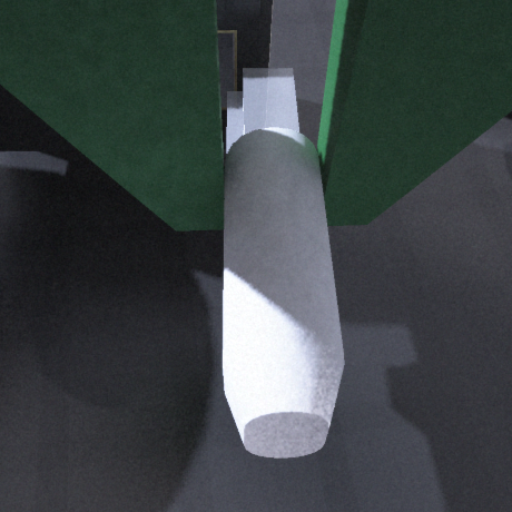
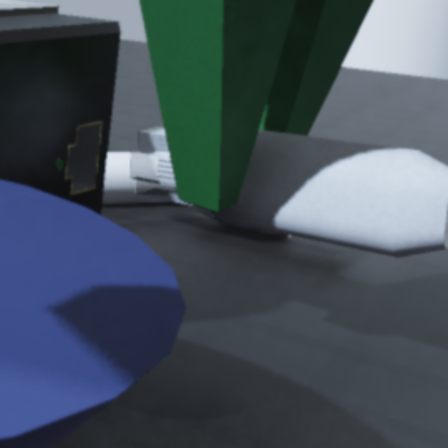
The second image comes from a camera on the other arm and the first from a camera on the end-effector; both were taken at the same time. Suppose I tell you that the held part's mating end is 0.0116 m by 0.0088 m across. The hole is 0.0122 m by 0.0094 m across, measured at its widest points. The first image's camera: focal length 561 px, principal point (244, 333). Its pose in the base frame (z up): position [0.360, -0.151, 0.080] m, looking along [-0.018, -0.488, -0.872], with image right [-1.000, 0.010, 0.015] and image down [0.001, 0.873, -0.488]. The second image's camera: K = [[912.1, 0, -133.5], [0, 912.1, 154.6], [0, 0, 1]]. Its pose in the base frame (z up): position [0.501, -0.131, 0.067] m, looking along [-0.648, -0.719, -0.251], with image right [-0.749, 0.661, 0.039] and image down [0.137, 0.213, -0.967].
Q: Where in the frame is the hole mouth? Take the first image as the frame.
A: (209, 72)
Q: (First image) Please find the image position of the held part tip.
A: (266, 106)
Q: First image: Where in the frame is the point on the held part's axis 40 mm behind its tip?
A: (280, 347)
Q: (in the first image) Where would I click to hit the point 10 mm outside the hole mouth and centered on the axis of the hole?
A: (209, 119)
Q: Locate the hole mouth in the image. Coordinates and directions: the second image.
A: (86, 157)
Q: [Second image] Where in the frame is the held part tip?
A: (146, 160)
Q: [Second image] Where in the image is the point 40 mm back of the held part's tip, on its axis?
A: (381, 199)
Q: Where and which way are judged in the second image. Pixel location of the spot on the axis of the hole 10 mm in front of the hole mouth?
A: (134, 169)
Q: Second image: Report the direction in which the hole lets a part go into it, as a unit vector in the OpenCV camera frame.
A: [-0.67, -0.21, 0.71]
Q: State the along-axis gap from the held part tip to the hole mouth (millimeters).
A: 7.5 mm
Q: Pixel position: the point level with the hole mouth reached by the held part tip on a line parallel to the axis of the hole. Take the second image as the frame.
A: (110, 151)
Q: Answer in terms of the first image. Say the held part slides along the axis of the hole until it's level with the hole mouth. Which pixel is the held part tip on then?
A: (264, 72)
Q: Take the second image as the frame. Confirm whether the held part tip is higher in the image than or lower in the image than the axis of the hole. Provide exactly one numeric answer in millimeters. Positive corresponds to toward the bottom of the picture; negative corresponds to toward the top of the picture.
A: -2.2
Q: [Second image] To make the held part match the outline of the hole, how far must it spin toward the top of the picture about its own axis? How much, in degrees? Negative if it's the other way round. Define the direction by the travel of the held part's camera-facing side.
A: +1
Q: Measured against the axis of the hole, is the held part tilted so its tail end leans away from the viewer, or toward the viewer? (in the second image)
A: Toward
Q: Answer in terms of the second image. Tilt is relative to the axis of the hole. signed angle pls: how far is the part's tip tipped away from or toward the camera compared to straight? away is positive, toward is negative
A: +2°
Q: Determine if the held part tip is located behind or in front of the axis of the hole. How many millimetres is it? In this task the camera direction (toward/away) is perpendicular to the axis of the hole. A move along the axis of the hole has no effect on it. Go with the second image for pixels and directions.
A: Behind, 7.7 mm
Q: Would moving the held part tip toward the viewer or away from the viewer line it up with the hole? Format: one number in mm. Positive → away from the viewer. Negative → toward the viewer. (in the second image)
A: -7.7
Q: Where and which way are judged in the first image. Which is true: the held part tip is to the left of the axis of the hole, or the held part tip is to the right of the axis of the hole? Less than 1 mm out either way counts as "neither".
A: Right
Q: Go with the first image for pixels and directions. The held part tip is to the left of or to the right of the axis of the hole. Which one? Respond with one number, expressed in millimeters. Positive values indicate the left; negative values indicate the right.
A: -8.0
